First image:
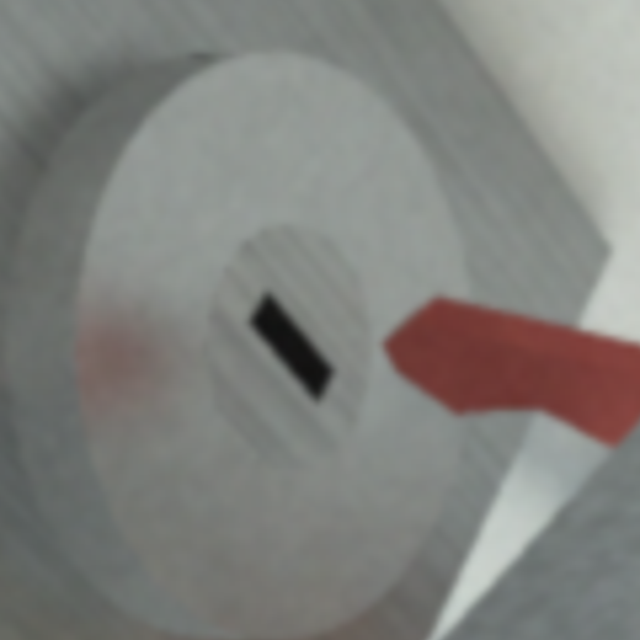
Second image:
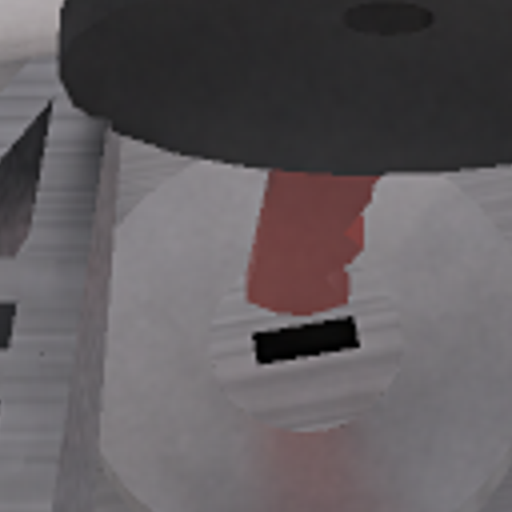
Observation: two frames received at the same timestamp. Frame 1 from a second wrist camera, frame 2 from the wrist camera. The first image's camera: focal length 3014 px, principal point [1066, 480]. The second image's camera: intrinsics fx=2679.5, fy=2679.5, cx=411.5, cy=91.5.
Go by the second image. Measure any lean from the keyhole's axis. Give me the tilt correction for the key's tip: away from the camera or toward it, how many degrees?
Toward the camera, 9°

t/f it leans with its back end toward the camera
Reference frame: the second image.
true

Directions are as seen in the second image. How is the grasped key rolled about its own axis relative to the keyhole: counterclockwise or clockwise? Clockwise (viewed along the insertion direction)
Clockwise

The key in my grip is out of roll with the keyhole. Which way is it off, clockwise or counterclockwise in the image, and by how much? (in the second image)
Clockwise, by 10°.

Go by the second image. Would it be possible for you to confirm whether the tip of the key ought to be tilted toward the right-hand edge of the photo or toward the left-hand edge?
It ought to be tilted toward the right-hand edge.

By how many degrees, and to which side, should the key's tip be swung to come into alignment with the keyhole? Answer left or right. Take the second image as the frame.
5 degrees, right

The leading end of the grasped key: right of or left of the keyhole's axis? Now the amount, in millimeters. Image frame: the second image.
Left, 0.5 mm

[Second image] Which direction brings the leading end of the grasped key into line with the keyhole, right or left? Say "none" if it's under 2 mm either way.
none
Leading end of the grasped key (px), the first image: [399, 345]
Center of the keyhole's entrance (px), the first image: [291, 347]
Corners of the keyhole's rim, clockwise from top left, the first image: [266, 287], [335, 370], [317, 405], [246, 323]
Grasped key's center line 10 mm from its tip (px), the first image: [560, 384]
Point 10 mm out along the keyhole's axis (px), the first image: [454, 349]
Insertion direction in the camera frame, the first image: [-0.90, -0.03, 0.44]
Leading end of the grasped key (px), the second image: [294, 300]
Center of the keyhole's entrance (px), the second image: [306, 340]
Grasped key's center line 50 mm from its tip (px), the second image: [382, 6]
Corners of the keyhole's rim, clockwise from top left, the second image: [251, 333], [353, 315], [360, 348], [257, 366]
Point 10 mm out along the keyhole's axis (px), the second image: [302, 275]
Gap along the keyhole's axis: 7.2 mm
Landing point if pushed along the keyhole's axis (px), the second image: [297, 345]
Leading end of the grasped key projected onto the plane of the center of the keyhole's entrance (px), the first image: [283, 344]
